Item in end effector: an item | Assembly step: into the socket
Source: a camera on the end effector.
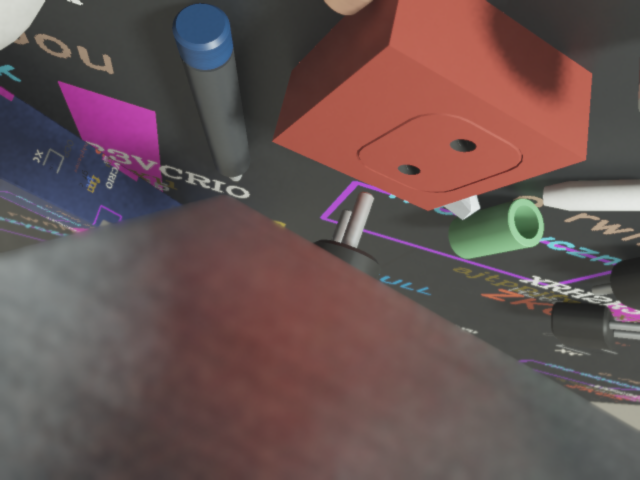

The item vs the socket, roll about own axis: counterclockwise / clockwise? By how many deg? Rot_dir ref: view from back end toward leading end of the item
counterclockwise, 16°
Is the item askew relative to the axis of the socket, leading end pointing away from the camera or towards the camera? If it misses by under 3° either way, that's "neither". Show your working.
If it were straight, the item would be seen about 69° from end-on
It's seen about 71° from end-on
Its back end leans 71 - 69 = 2° away from the camera, so its leading end points towards the camera
So: neither
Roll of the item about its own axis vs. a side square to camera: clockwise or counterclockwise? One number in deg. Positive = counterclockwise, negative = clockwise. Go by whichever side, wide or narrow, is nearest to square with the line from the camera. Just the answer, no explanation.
-9
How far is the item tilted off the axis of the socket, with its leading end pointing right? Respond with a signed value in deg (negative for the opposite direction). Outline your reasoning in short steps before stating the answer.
Leading end at (357, 203)
10 mm back along its center line: (345, 235)
If it were straight, that would be at (350, 236)
The difference has a component of 4.5 px left
At about 3.59 px/mm, that's 4.5 / 3.59 = 1.3 mm
Its back end leans asin(1.3 / 10) = 7° that way, so its leading end points right
So: 7
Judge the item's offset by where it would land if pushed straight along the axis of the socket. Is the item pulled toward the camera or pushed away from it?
pushed
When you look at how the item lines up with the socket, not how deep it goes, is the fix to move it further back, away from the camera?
No
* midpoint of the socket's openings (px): (434, 158)
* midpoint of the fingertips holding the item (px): (322, 301)
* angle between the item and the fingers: 68°
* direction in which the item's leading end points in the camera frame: [0.33, -0.91, 0.26]
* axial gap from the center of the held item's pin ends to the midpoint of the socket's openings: 3.4 mm
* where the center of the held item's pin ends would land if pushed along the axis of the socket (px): (359, 192)
